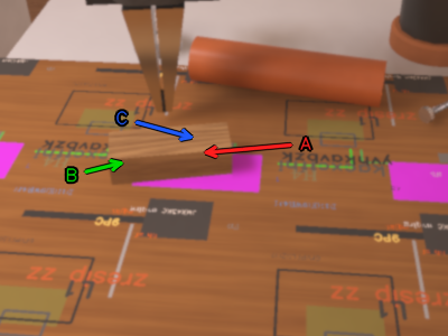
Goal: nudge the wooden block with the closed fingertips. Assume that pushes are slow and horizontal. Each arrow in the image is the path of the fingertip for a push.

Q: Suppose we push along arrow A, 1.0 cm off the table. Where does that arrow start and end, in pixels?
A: From (290, 145) to (206, 152)

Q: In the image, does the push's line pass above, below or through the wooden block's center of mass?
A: Through it

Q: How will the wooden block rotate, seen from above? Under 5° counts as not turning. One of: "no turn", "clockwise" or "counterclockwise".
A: no turn
